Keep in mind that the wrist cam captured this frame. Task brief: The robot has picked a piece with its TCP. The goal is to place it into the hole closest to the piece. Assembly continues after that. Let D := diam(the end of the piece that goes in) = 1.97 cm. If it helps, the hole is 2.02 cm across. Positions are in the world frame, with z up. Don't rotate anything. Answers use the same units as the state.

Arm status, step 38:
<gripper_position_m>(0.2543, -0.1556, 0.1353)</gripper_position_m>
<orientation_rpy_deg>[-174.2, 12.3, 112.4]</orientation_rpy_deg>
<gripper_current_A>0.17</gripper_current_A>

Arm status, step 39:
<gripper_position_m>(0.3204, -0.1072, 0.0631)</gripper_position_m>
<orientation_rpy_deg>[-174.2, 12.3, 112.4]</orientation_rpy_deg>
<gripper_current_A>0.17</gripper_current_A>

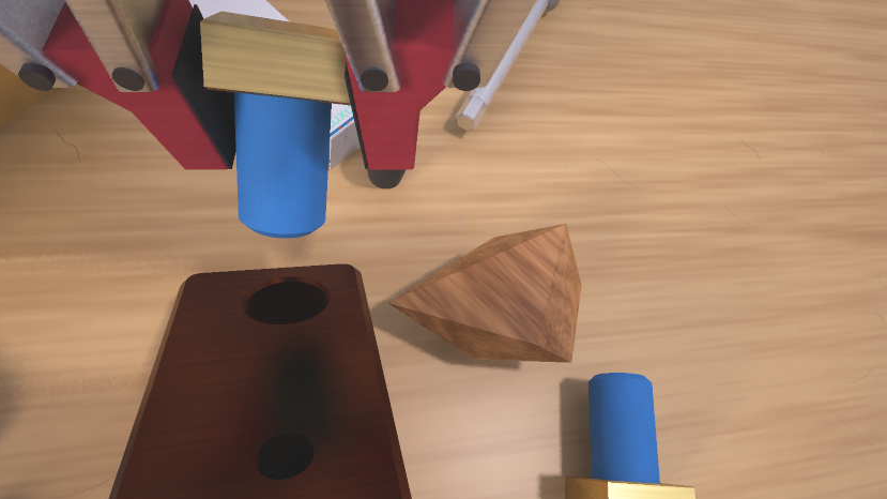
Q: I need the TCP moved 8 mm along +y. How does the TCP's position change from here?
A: (0.0000, 0.0080, 0.0000)
